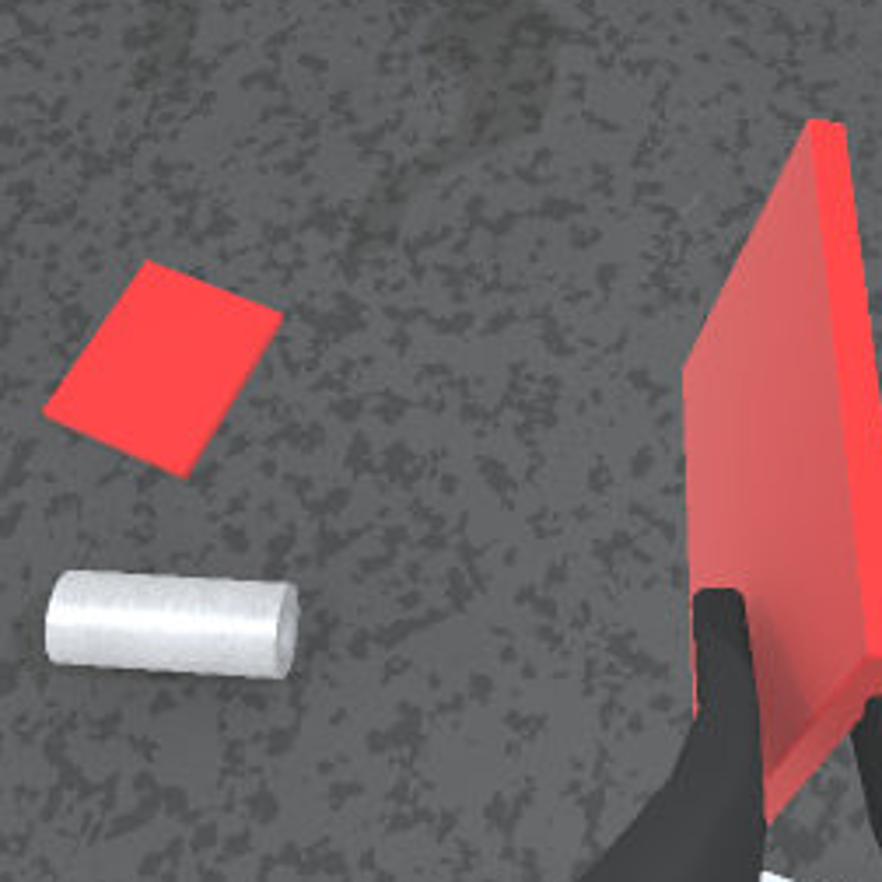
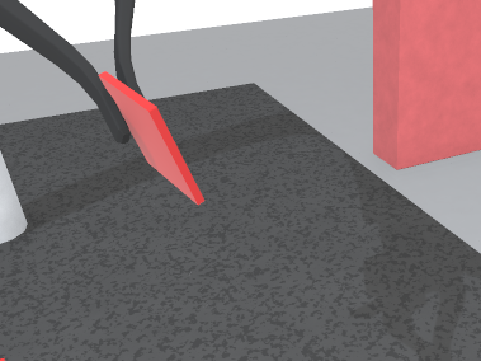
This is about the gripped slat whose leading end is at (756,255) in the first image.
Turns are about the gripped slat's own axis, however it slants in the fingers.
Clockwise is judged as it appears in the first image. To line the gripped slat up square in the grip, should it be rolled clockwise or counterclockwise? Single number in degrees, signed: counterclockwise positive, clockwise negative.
17
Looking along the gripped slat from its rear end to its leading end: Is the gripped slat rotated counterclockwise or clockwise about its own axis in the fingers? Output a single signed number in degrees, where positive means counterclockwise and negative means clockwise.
-17
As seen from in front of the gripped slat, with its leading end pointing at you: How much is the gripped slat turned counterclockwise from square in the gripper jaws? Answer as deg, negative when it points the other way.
17
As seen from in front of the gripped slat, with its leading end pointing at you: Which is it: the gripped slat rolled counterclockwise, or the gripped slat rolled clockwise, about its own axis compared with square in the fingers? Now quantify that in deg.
17 deg counterclockwise
